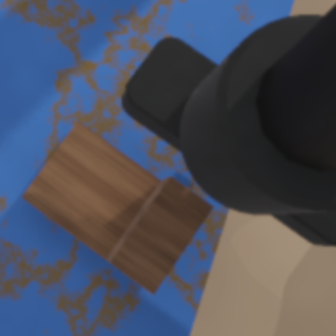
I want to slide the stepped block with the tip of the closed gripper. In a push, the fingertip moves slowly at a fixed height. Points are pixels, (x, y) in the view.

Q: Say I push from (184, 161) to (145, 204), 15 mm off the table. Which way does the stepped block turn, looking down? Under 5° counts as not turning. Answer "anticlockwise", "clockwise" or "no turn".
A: no turn
